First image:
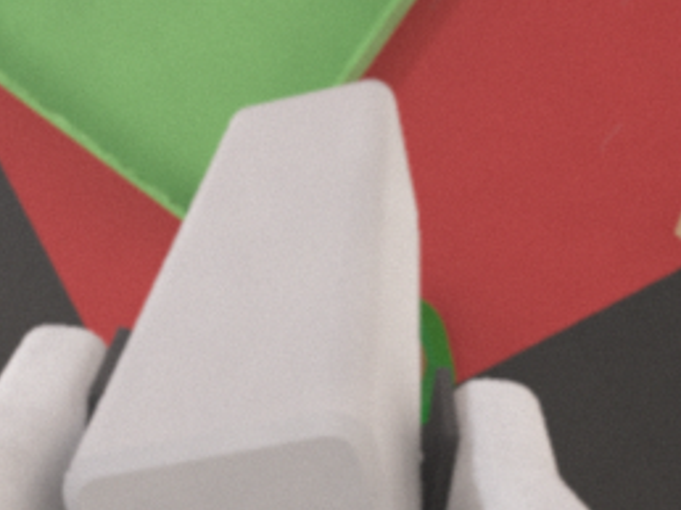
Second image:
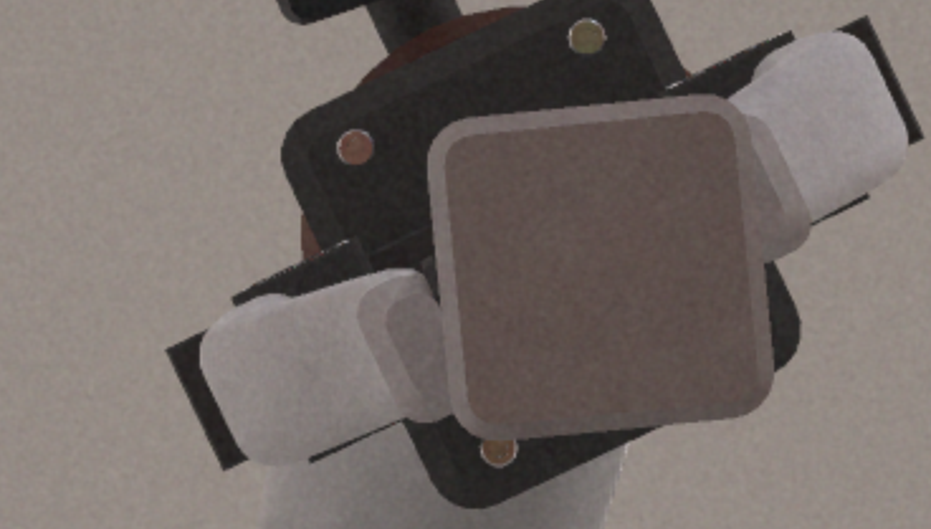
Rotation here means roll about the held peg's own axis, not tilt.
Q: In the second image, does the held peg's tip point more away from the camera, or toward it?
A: Toward

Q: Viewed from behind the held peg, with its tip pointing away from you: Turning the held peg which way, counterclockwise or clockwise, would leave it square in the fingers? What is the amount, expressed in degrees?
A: Clockwise, 20°
